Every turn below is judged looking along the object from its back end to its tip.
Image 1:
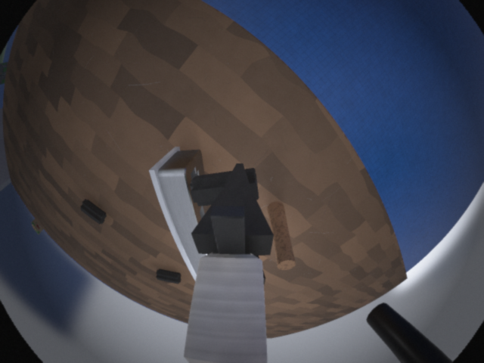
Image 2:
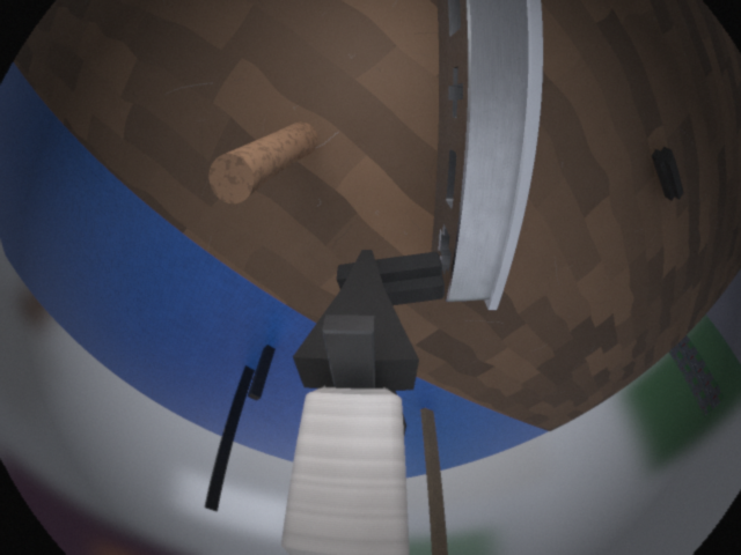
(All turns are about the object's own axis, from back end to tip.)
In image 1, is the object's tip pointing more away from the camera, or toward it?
away
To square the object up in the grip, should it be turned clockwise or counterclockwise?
counterclockwise
